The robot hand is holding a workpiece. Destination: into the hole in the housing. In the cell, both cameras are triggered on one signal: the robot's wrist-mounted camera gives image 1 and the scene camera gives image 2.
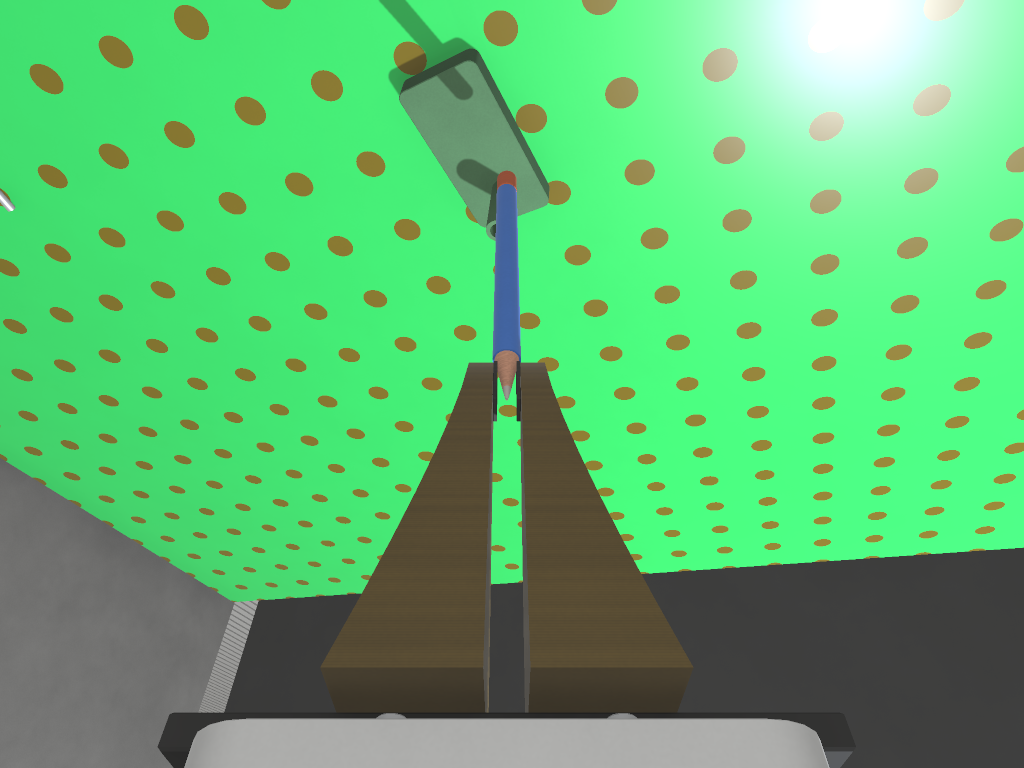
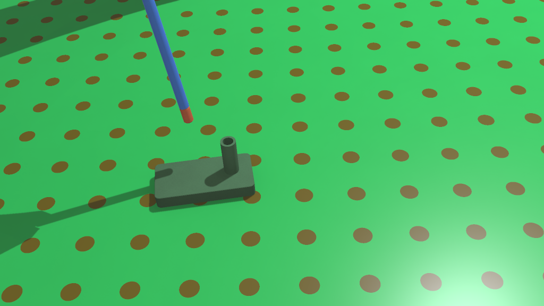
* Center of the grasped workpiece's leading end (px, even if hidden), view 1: (506, 178)
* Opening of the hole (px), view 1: (499, 231)
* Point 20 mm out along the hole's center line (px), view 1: (495, 261)
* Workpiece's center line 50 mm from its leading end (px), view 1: (506, 241)
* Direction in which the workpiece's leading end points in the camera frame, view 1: [0.00, -0.65, 0.76]
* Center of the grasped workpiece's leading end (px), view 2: (189, 121)
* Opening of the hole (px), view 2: (227, 141)
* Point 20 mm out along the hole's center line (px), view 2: (225, 120)
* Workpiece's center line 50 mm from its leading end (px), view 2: (169, 62)
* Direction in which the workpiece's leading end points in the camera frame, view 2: [0.19, 0.79, 0.58]
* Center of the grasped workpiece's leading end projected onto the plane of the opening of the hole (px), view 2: (190, 129)
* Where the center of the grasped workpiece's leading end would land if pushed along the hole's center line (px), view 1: (508, 166)
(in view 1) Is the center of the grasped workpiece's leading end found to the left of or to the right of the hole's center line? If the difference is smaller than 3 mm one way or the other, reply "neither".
neither
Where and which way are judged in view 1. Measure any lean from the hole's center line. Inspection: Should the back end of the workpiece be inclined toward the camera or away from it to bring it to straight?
The back end should be inclined 11° away from the camera.
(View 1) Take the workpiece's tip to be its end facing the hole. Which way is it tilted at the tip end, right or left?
left
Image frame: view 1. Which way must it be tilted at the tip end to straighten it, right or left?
right
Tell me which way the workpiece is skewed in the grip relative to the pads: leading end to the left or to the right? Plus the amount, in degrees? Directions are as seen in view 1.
0°
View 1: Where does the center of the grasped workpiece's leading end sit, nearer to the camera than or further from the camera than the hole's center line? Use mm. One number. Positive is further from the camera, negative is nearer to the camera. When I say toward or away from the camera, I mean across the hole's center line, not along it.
-33
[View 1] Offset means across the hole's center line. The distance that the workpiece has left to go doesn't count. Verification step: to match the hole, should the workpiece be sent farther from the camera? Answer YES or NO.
YES
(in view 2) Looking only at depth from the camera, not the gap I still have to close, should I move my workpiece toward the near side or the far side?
Toward the near side.
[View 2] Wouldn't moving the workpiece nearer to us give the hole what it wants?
Yes
